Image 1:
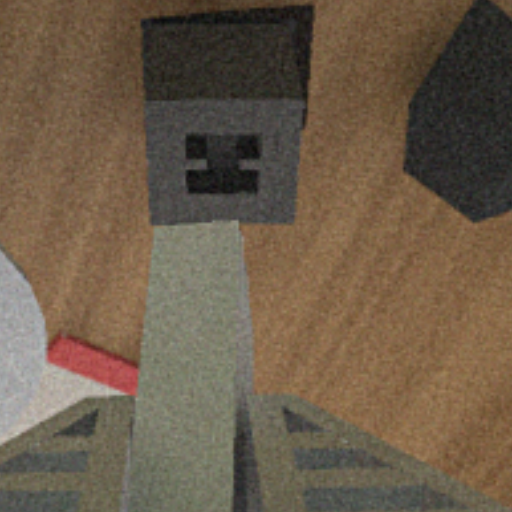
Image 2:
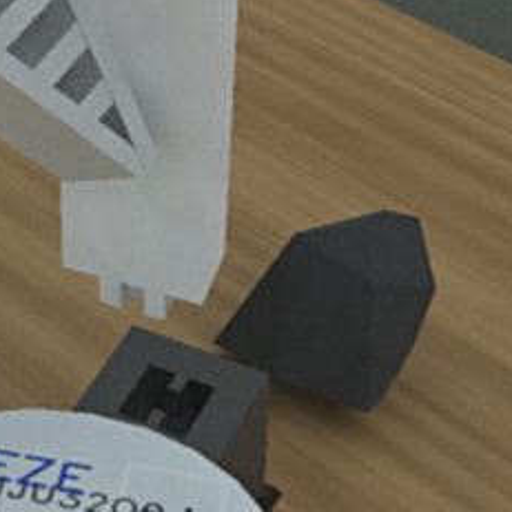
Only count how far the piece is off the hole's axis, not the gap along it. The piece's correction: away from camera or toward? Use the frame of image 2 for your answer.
Away from the camera.
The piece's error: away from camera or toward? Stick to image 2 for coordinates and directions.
Toward the camera.
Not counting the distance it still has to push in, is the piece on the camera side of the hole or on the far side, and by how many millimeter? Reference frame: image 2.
On the camera side, 1 mm.
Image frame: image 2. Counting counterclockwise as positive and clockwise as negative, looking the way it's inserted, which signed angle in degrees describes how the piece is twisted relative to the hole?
7°
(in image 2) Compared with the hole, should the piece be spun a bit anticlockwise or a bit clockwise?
clockwise
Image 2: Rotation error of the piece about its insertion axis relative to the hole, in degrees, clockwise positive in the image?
-7
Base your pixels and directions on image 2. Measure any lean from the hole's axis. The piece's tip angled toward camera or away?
away
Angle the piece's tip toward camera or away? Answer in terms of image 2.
toward
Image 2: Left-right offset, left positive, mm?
3 mm
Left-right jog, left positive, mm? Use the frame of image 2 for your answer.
-3 mm
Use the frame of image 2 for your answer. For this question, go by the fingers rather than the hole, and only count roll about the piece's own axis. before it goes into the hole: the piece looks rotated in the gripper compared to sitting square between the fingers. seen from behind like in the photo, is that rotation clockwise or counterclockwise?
counterclockwise
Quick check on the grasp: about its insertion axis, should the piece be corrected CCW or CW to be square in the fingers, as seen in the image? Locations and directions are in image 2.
CW
